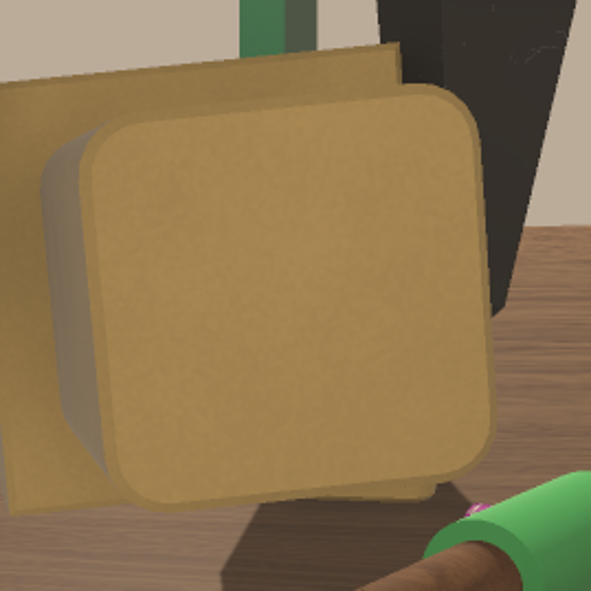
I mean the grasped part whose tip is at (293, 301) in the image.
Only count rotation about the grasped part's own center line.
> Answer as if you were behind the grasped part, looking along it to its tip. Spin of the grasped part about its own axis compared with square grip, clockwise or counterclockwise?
Clockwise

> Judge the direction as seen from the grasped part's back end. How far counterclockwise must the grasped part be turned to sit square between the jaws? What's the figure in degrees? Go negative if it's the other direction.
7

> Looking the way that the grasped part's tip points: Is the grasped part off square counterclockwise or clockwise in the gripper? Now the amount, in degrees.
Clockwise, 7°
